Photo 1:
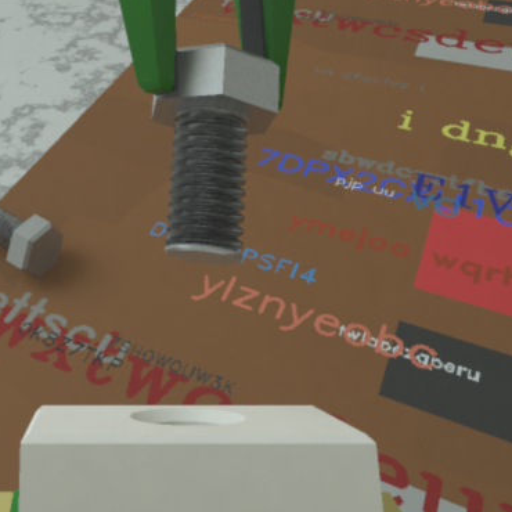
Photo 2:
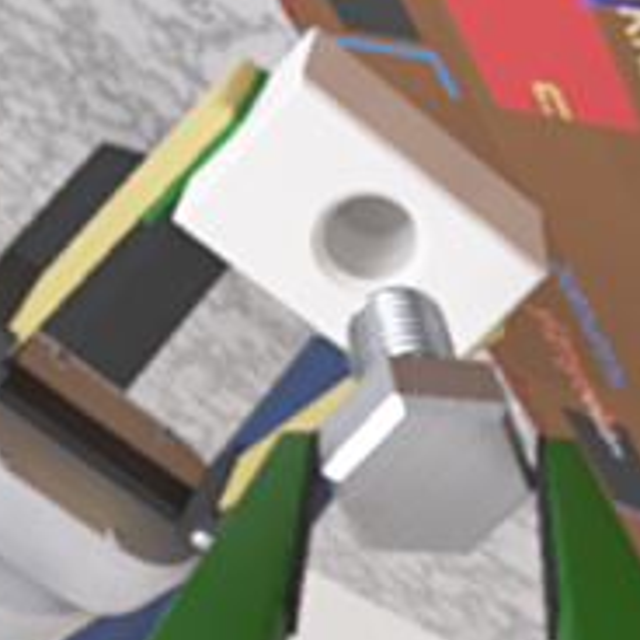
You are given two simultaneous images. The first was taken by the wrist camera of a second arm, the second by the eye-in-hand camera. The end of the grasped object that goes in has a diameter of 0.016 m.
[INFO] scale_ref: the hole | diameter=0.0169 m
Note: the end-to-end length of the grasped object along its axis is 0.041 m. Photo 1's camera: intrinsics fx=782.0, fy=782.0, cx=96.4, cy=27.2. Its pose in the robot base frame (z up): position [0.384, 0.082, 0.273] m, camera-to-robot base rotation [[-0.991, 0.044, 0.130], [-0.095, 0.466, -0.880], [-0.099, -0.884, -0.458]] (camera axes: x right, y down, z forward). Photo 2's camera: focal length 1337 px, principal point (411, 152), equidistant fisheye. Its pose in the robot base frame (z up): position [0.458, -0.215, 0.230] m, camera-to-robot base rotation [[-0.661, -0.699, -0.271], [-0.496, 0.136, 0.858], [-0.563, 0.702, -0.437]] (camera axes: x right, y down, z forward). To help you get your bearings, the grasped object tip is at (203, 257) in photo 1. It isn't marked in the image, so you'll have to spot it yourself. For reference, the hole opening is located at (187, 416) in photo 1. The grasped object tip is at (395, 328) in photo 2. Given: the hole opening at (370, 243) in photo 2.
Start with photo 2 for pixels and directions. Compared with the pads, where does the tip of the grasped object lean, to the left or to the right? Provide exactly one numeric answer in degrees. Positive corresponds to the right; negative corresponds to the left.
-9

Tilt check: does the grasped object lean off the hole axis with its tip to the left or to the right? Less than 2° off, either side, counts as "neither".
Left

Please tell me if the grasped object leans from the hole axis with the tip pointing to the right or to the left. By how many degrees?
9° left
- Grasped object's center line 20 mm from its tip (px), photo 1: (209, 159)
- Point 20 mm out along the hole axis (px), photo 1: (183, 300)
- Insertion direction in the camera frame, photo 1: [0.00, 0.95, -0.32]
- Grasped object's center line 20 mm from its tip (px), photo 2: (413, 398)
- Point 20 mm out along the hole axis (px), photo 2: (362, 299)
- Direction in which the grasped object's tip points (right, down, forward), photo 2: [-0.13, -0.38, 0.92]
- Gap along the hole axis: 28 mm
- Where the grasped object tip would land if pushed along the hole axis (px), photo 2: (402, 246)
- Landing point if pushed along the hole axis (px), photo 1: (209, 413)
